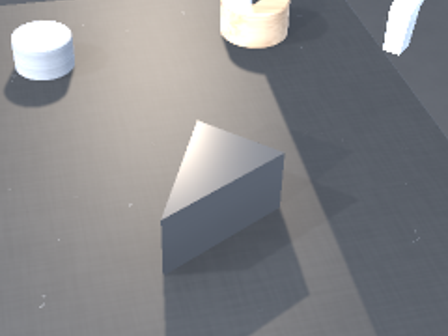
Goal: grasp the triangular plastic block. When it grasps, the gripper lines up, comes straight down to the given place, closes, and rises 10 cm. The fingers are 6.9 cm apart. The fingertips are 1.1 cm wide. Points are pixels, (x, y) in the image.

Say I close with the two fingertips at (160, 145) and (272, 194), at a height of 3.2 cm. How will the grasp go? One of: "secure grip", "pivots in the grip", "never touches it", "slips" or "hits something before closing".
secure grip
